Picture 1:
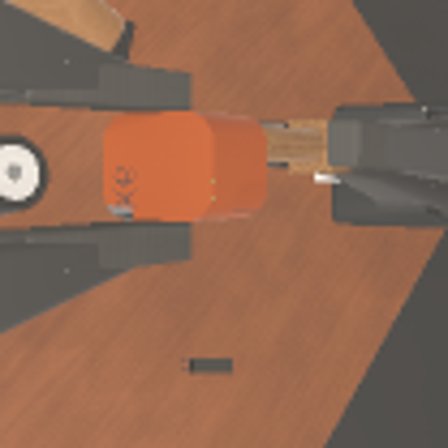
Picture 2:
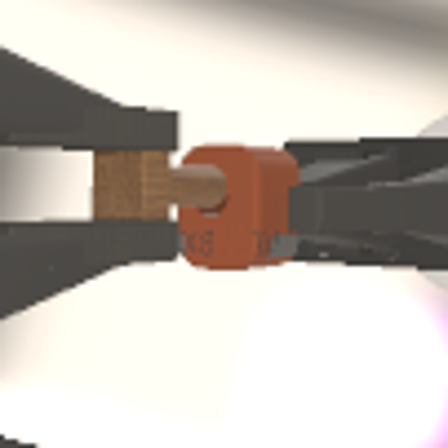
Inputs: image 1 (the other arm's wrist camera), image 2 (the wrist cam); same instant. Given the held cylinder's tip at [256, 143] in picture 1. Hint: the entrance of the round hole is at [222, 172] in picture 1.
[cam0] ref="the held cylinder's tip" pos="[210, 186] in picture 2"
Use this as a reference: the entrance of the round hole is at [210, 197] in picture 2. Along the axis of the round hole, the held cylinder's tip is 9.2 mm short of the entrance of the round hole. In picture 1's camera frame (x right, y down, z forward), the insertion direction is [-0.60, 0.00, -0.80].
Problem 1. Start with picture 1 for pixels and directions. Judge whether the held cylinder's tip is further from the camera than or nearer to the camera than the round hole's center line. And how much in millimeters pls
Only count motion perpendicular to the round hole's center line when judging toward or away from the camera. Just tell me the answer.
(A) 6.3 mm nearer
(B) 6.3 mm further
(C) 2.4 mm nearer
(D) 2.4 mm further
C
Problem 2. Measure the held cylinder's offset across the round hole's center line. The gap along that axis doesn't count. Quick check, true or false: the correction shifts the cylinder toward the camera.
False
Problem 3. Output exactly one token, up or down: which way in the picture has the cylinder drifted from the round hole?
up
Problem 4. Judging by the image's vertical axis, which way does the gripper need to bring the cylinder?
Down
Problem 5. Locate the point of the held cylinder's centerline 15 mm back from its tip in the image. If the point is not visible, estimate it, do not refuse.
[293, 145]
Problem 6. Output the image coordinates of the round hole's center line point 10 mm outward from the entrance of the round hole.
[249, 172]
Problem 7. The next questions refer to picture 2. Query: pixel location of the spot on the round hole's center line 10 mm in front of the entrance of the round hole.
[184, 197]
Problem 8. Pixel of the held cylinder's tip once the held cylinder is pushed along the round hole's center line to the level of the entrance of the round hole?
[234, 186]
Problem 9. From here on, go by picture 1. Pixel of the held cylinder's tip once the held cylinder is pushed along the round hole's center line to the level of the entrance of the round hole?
[232, 143]
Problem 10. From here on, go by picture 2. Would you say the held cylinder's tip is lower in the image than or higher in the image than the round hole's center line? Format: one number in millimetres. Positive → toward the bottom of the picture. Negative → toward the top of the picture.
-2.4
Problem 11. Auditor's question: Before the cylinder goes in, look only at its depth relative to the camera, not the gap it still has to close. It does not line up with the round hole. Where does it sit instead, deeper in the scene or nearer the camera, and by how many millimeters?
Nearer the camera, 6.1 mm
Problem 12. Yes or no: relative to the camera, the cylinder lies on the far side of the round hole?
No
